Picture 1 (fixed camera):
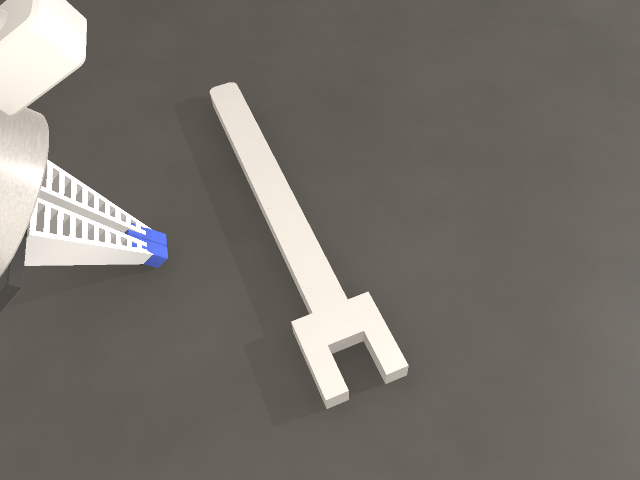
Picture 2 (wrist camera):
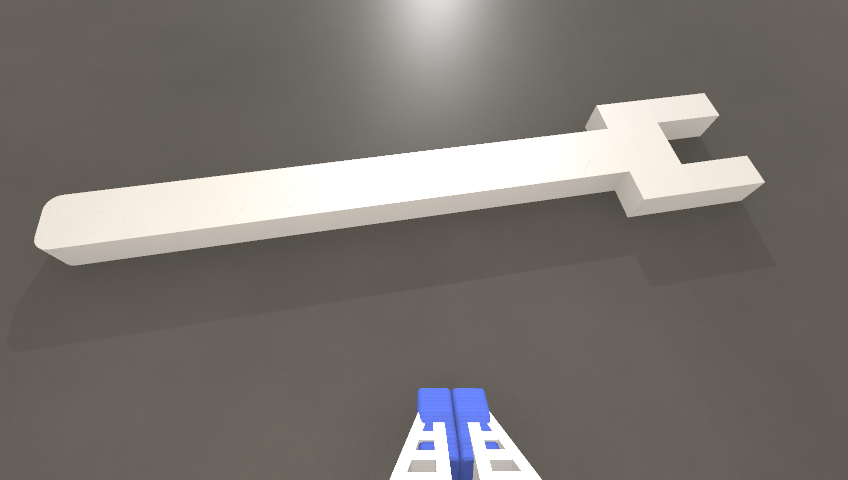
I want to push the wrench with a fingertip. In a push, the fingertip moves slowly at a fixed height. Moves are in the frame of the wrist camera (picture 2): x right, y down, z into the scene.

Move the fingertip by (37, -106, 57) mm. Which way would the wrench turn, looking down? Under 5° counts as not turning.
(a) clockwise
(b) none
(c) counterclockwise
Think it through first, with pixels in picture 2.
The push goes from (450, 404) to (537, 73).
In picture 2, it goes mostly up.
The center of mass is at (448, 180).
The push's line passes right of the center of mass.
Pushing up, right of the center of mass, turns it counterclockwise.
Answer: c

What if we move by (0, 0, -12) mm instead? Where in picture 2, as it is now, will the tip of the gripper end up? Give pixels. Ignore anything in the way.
(453, 427)
